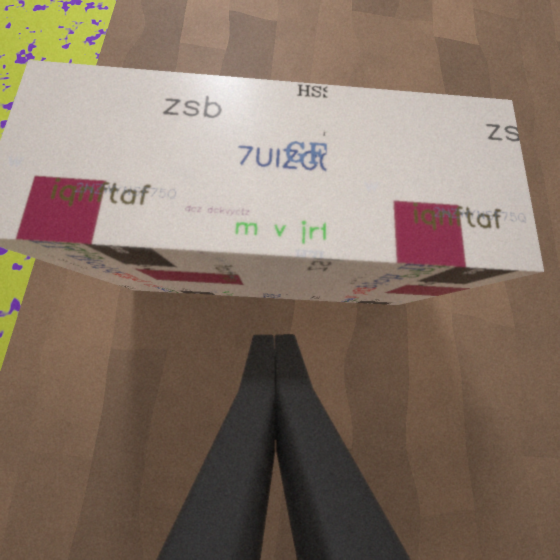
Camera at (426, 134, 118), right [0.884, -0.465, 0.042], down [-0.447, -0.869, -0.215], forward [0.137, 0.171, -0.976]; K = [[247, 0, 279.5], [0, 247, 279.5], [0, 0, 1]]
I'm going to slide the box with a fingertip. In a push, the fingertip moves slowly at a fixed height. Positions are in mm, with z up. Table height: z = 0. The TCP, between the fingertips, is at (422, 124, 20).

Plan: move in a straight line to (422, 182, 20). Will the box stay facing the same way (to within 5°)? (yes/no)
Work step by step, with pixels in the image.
The push goes from (274, 362) to (208, 233).
In the image, it goes mostly up.
The center of mass is at (271, 221). Projected to the push's height, it's at (270, 234).
The push's line passes left of the center of mass.
Pushing up, left of the center of mass, turns it clockwise.
Answer: no

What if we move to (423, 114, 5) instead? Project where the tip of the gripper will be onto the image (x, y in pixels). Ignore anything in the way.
(284, 379)

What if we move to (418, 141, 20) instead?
(243, 327)

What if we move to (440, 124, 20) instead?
(314, 339)

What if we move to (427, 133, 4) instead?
(273, 334)

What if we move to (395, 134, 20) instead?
(196, 372)
